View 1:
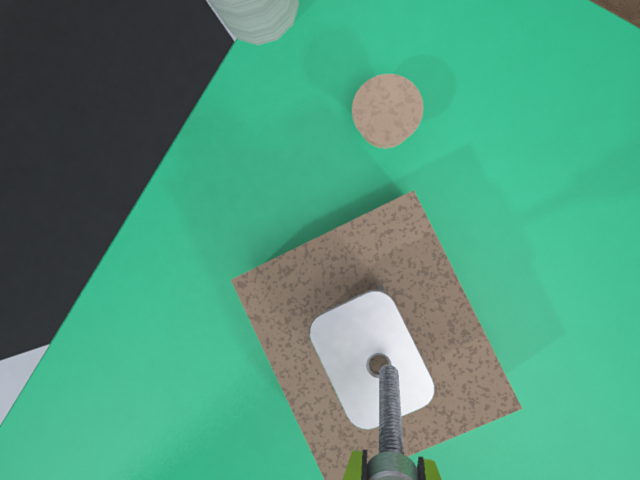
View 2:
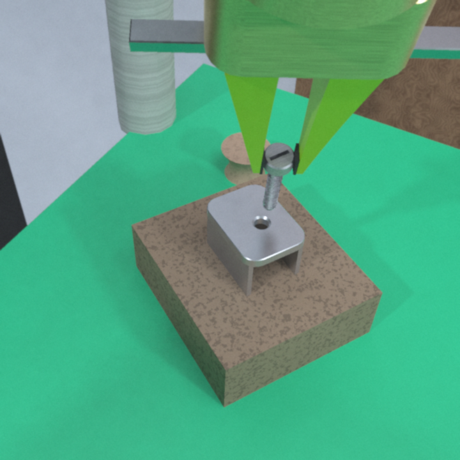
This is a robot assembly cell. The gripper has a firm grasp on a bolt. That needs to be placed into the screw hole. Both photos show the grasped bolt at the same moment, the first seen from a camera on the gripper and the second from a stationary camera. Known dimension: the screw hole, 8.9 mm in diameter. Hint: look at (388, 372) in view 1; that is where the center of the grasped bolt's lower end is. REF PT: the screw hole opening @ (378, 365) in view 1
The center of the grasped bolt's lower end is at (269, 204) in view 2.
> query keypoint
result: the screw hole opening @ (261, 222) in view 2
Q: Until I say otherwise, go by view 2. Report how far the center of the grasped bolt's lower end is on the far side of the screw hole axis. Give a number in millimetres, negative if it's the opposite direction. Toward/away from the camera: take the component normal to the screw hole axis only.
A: 2.0
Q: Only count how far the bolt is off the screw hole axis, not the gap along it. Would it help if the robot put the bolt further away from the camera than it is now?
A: No
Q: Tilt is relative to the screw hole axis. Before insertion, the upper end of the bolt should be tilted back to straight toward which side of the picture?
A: Left
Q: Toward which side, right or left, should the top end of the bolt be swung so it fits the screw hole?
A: left
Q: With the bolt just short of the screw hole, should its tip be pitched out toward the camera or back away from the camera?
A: Out toward the camera
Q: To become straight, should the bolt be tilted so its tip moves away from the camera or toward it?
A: It should be tilted so its tip moves toward the camera.
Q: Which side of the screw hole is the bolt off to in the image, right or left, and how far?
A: Right, 3.4 mm
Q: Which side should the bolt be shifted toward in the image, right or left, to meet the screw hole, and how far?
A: Left, 3.4 mm
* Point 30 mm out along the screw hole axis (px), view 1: (380, 390)
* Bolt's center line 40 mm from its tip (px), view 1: (391, 452)
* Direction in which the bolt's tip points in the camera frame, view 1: [0.13, -0.33, 0.93]
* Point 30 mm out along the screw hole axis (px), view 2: (265, 184)
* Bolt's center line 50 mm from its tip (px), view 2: (278, 159)
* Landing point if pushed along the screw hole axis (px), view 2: (267, 220)
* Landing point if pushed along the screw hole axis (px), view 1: (387, 362)
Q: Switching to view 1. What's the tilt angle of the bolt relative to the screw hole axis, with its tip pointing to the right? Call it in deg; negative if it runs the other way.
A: 3.1
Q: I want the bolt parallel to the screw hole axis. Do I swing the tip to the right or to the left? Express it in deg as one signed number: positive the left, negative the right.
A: 3.1
